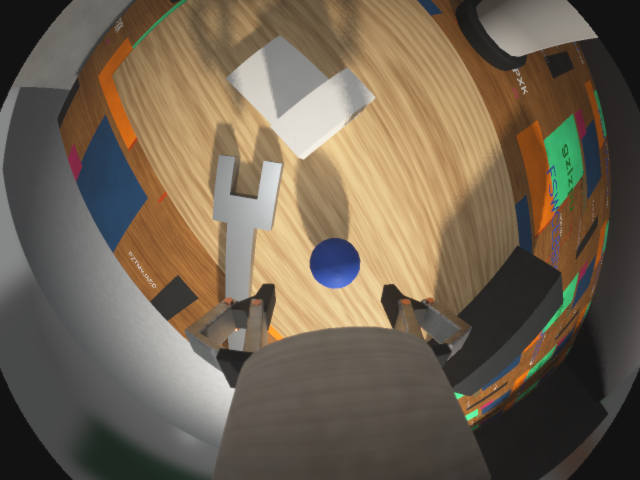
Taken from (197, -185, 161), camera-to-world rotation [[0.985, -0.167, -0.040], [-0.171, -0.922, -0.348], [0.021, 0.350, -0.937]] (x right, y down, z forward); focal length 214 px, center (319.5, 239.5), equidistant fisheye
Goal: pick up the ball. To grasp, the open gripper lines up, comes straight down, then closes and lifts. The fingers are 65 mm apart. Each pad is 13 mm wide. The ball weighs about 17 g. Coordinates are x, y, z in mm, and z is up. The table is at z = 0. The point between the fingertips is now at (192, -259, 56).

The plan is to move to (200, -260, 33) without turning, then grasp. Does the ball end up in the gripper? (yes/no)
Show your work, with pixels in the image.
Open fingertips: (292, 273) and (384, 273)
Their height above the table: 33 mm
Way in: clear.
The fingers overlap it by 5 mm from their tips.
They meet a corner or a slope.
That's too steep for friction to hold.
Answer: no

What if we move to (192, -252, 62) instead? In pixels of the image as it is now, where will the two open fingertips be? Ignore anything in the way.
(270, 288) and (384, 289)

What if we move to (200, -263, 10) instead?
(295, 262) and (375, 263)
